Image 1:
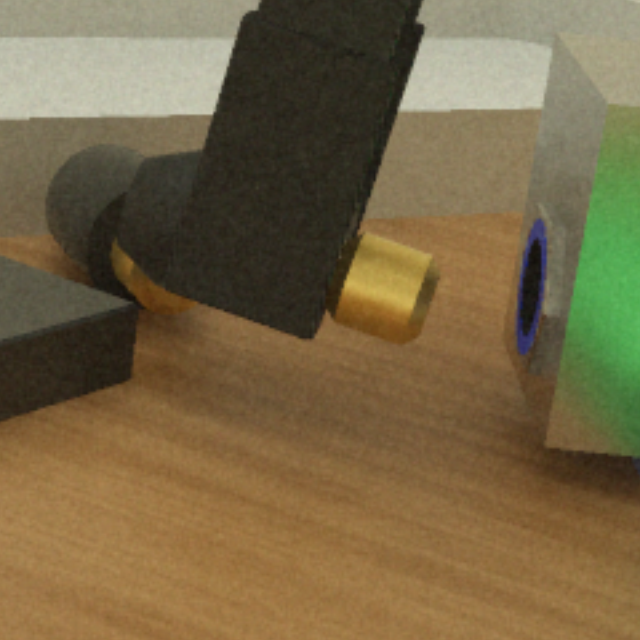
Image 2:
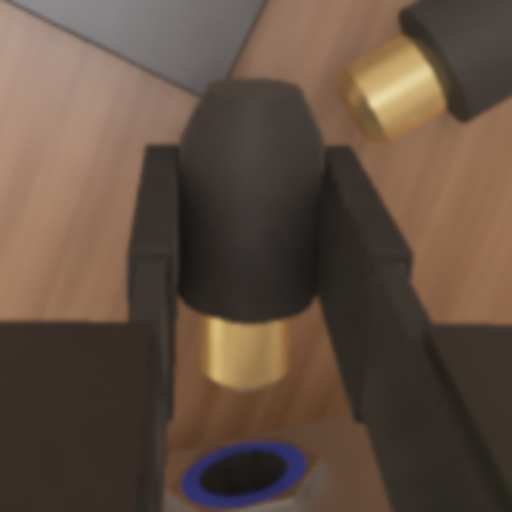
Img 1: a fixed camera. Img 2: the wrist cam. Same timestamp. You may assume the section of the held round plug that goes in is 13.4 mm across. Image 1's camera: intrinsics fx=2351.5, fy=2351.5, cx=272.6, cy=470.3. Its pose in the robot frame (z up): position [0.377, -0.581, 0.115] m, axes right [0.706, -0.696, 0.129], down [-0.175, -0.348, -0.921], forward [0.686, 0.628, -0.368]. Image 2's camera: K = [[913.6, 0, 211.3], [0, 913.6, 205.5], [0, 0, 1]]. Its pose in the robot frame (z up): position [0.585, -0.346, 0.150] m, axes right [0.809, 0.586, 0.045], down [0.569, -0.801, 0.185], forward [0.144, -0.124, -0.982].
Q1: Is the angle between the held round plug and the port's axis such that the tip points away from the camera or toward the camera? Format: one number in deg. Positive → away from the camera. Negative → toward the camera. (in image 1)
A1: -9

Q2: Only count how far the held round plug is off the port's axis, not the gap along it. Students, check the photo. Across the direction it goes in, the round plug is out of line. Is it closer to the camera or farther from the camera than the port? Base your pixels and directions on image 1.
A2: Farther

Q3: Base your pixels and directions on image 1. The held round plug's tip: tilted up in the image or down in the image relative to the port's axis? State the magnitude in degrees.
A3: Down, 13°

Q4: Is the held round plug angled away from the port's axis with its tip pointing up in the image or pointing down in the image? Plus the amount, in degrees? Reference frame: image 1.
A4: Down, 13°
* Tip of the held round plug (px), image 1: (430, 305)
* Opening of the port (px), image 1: (531, 287)
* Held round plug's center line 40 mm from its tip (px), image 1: (162, 212)
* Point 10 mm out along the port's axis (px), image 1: (460, 279)
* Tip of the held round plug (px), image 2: (243, 374)
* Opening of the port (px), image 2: (243, 472)
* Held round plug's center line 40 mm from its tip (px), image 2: (252, 120)
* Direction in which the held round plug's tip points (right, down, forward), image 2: [-0.02, 0.94, 0.35]
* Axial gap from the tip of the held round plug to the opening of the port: 13.1 mm
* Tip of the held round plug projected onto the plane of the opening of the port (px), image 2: (260, 452)
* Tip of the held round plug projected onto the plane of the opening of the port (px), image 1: (521, 315)
